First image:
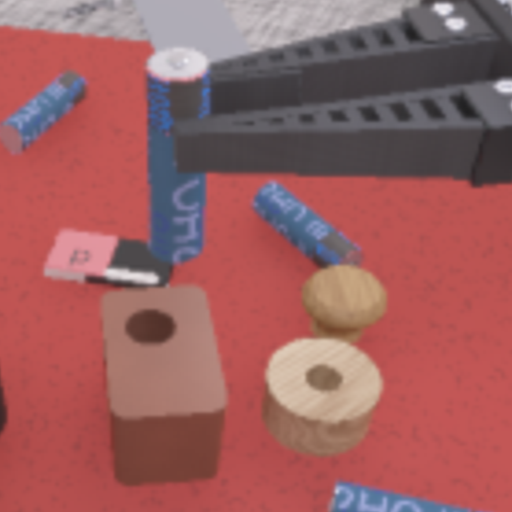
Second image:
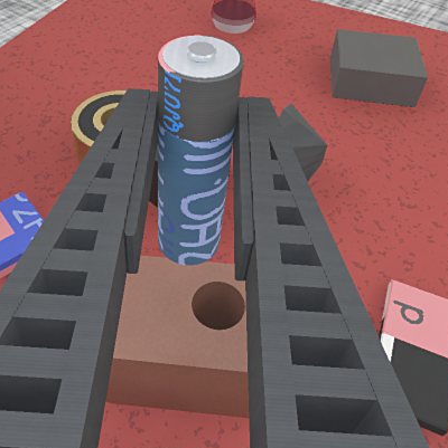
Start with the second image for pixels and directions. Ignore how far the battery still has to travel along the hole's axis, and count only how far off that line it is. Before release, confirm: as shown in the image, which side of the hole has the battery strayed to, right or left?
Left

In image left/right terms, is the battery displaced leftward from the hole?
Yes

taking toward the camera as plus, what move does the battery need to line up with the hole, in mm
-5.7 mm
